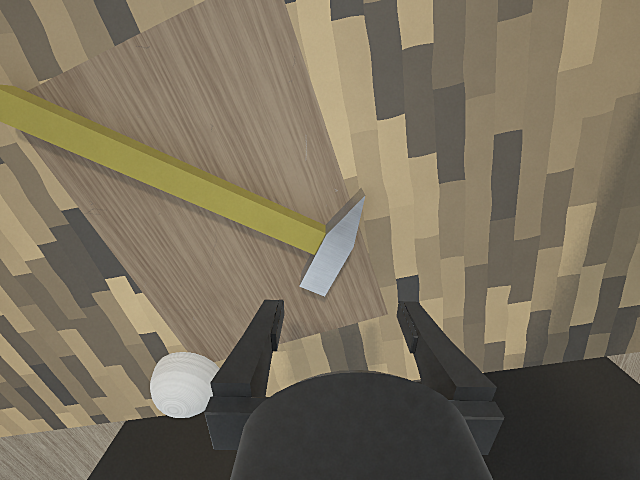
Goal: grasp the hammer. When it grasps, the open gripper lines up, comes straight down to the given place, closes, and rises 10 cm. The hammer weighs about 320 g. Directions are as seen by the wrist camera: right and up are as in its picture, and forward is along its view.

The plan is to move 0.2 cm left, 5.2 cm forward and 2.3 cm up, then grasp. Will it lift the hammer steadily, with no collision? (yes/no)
no
